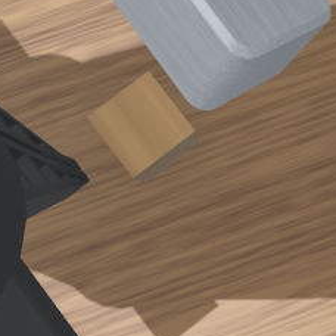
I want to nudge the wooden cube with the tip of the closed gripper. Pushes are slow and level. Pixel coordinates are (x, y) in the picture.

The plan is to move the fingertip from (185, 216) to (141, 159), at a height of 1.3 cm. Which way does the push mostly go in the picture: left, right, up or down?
up

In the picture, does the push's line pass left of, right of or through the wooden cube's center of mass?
Left of it

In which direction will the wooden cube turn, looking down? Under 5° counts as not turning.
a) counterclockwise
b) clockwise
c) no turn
b
